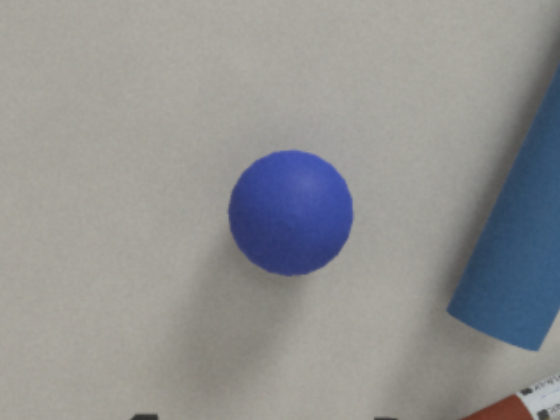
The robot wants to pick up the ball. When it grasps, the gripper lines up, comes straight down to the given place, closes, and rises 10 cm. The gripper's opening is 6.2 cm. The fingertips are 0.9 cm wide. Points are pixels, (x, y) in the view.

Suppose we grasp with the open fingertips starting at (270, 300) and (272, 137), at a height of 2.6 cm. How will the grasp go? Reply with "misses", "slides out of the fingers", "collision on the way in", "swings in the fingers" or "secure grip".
secure grip
